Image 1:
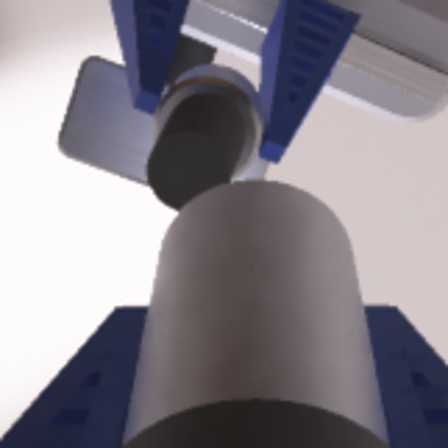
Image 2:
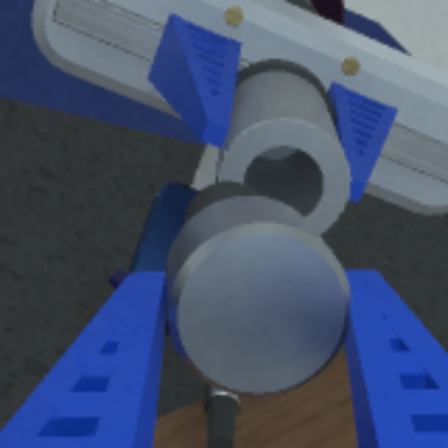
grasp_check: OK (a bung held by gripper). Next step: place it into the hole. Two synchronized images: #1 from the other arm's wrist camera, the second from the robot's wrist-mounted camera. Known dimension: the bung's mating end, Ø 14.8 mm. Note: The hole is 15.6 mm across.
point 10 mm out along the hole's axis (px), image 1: (256, 232)
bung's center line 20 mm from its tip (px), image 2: (239, 256)
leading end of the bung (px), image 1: (187, 173)
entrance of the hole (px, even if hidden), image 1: (256, 268)

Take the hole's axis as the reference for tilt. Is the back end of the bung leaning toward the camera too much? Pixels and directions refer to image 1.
No
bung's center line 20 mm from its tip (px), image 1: (201, 143)

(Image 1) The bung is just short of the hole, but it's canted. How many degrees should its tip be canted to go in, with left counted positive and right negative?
-4°

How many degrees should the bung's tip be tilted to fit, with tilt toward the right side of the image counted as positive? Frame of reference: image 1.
4°
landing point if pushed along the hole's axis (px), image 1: (174, 261)
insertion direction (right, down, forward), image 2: [-0.01, -0.45, 0.90]
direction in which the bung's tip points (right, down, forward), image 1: [-0.05, 0.45, -0.89]
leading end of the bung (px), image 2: (226, 222)
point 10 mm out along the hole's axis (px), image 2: (285, 203)
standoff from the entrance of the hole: 28 mm
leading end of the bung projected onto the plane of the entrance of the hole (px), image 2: (229, 169)
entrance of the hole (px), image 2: (283, 185)

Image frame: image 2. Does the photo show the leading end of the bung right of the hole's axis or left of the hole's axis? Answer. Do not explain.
left

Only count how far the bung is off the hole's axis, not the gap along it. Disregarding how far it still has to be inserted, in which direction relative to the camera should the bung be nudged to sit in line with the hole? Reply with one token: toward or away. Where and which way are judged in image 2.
away
